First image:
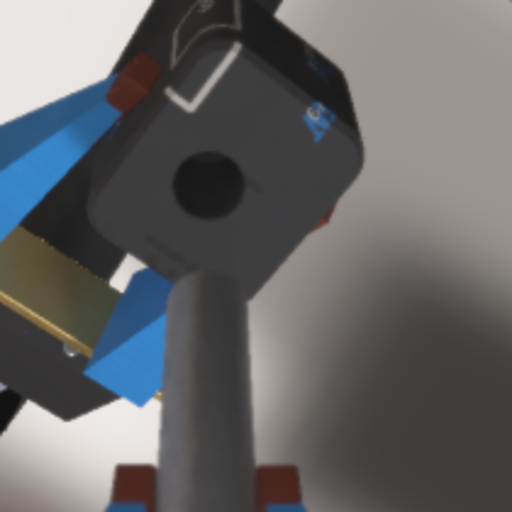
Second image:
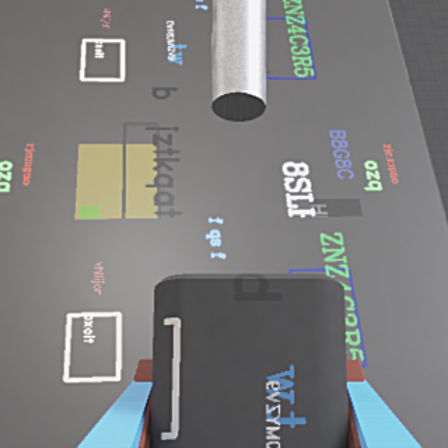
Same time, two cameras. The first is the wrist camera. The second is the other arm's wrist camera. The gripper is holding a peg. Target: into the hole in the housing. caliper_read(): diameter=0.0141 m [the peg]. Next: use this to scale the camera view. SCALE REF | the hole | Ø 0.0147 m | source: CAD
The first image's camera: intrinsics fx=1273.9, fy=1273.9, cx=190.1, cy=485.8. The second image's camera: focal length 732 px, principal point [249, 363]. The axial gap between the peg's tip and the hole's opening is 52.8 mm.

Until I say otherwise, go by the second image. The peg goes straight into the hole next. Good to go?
Yes. It's lined up and straight, so push it straight in.
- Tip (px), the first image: [207, 307]
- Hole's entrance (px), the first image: [208, 186]
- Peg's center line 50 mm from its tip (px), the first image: [206, 474]
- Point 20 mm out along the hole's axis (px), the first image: [208, 227]
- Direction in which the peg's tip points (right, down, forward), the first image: [0.01, -0.59, 0.81]
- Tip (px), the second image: [238, 107]
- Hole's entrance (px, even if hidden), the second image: [238, 302]
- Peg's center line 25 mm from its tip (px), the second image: [239, 22]
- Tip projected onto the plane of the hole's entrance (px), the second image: [238, 302]
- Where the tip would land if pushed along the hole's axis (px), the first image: [208, 185]
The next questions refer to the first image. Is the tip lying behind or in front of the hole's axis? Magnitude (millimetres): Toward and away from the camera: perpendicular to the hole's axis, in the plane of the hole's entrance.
0 mm
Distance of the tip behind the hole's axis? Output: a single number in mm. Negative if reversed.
0
